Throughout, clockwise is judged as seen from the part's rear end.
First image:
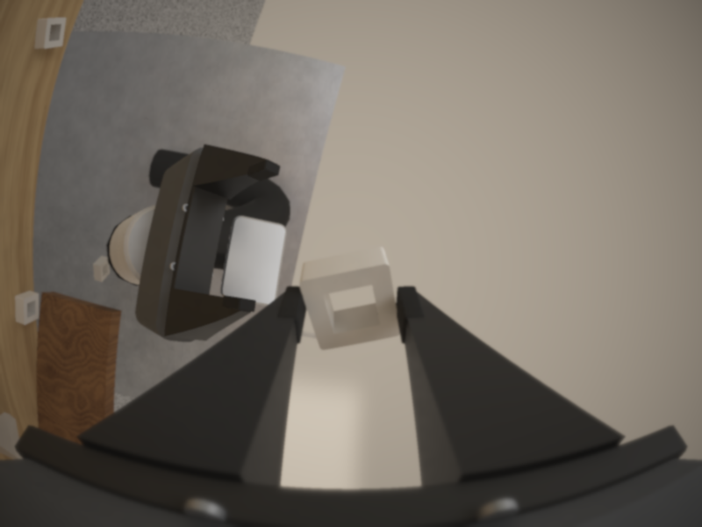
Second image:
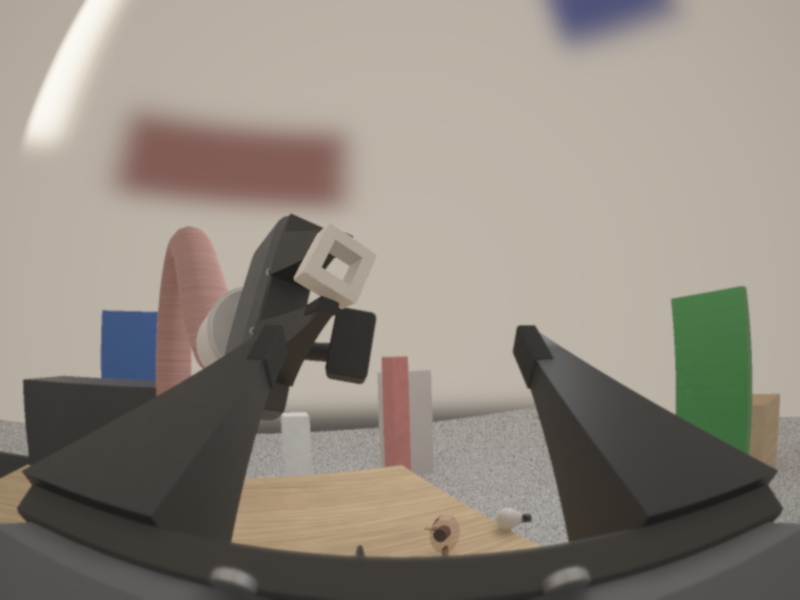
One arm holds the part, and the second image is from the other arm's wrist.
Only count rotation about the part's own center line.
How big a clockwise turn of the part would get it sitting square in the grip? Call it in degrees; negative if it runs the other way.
12
